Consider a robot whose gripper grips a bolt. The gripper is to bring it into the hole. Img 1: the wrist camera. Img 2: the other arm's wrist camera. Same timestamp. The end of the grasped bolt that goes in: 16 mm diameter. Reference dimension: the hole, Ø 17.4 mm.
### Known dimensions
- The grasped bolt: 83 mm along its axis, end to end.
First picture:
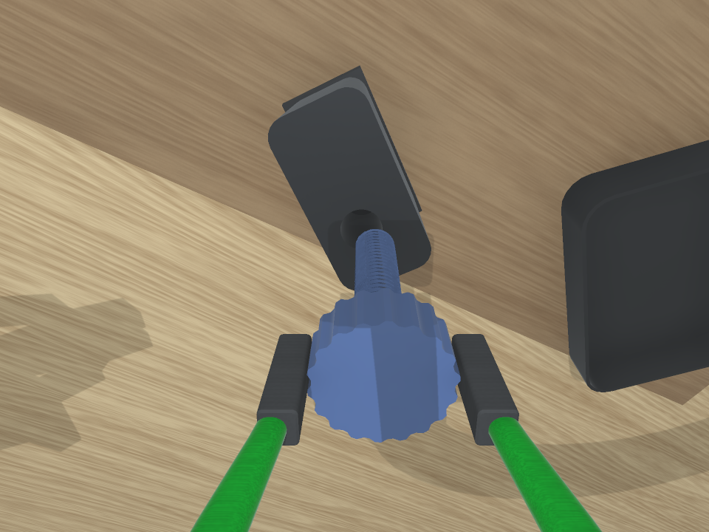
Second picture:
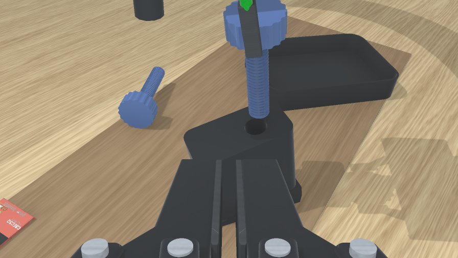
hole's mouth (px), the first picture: x=361, y=229
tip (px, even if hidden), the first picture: x=375, y=246
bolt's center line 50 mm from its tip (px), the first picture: x=379, y=314
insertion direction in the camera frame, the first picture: [0.00, -0.39, 0.92]
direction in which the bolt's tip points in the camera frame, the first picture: [0.00, -0.45, 0.90]
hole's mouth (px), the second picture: x=255, y=126
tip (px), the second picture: x=259, y=111
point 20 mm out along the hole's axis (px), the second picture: x=253, y=107
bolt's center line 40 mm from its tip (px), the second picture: x=257, y=69
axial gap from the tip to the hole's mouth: 0.98 cm
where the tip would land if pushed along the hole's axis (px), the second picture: x=260, y=121
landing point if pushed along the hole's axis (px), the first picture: x=374, y=237
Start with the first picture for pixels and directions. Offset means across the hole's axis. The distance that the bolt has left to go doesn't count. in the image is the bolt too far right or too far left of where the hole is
too far right
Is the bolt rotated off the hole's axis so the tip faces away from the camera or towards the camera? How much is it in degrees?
towards, 4°
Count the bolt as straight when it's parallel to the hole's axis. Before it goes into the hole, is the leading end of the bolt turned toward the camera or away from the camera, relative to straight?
toward
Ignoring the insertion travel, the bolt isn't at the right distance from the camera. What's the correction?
Bring it closer to the camera.
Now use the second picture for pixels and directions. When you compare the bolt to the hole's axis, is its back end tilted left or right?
right
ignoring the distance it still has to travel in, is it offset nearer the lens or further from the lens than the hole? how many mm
further from the lens, 5.1 mm
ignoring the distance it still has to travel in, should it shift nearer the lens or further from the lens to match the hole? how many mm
nearer the lens, 5.1 mm
